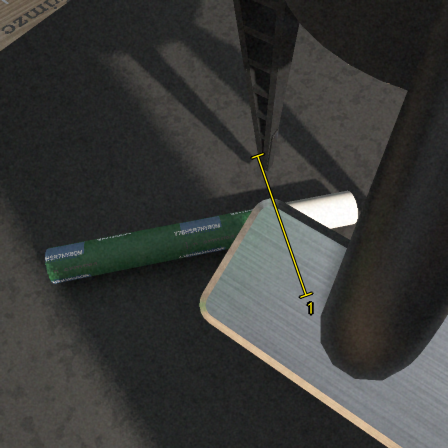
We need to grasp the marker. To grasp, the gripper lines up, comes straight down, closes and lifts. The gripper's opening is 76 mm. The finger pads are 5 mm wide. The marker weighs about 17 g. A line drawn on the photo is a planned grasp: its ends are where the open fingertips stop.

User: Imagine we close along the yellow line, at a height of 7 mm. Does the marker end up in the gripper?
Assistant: Yes.
